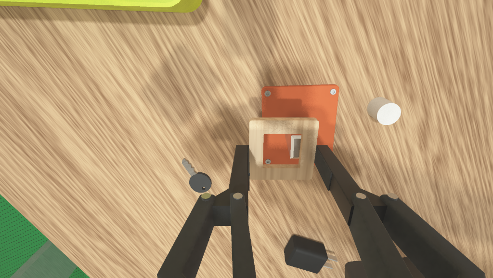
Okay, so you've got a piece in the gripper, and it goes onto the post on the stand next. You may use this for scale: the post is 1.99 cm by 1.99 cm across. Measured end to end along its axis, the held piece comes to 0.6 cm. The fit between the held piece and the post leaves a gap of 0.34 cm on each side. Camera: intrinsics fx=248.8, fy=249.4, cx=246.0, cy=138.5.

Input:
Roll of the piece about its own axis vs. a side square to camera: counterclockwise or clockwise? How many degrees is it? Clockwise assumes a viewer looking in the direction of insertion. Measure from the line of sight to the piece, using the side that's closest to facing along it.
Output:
Clockwise, 17°
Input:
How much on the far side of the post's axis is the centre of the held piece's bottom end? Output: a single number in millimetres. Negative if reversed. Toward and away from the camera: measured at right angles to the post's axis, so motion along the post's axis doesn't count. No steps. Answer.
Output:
-11.5
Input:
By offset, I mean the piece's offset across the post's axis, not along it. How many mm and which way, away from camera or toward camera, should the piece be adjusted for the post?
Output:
11.5 mm away from the camera.
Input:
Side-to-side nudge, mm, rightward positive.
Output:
16.0 mm
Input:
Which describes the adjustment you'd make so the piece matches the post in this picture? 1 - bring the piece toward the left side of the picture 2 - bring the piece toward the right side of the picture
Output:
2
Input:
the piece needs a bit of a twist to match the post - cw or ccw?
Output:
ccw
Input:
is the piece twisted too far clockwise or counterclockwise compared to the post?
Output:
clockwise
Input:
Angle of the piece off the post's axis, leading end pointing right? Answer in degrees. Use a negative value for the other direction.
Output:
-2
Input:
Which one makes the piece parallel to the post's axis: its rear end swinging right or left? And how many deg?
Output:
Left, 2°
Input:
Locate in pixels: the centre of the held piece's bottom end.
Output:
(281, 148)
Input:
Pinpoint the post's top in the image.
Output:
(304, 148)
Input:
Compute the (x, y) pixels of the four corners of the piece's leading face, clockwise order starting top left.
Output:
(249, 117), (317, 117), (310, 175), (248, 175)
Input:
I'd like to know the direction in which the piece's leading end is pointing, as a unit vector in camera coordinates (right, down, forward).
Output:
[0.00, -0.41, 0.91]
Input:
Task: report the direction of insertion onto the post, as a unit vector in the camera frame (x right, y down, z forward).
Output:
[0.05, -0.40, 0.92]
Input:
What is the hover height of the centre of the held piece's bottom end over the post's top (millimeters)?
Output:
13.1 mm
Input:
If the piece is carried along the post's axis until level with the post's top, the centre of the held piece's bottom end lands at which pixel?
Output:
(280, 140)
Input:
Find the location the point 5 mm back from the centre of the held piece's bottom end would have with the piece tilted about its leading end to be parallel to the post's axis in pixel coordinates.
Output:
(281, 151)
